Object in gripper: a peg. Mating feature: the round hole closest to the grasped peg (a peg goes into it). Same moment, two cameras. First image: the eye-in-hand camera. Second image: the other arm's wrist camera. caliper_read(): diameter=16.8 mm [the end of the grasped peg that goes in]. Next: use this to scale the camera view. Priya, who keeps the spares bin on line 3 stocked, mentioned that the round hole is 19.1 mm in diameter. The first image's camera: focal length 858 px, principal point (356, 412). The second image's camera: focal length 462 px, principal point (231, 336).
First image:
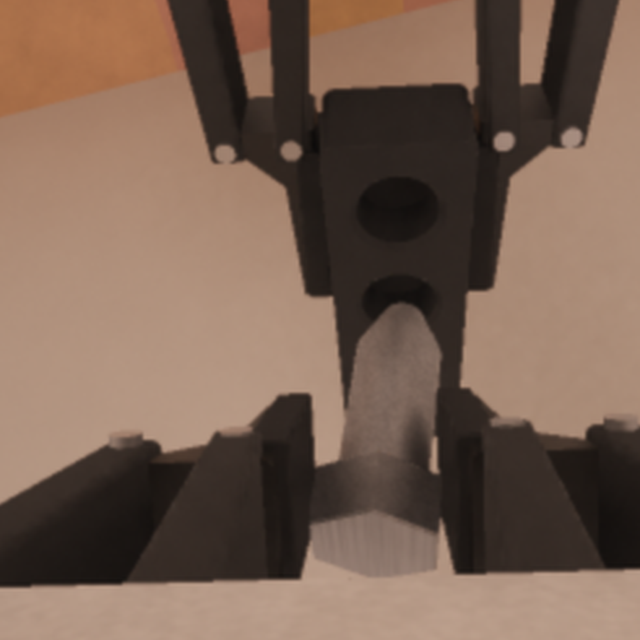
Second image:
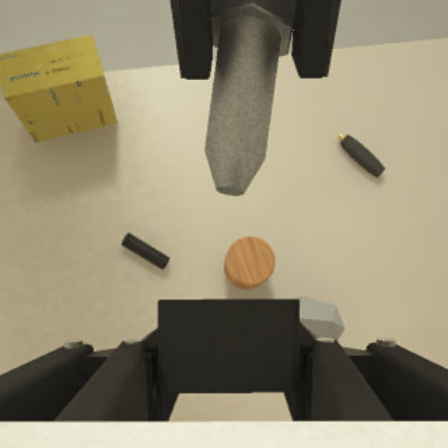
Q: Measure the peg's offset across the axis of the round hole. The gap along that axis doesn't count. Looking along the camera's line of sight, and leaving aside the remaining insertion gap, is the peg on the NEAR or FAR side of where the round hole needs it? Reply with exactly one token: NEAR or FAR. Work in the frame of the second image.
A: FAR

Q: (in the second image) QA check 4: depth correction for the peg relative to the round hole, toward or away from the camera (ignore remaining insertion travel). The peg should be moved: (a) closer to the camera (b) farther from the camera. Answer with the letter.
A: a

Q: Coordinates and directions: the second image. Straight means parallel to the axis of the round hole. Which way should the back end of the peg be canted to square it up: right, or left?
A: It should be canted left.
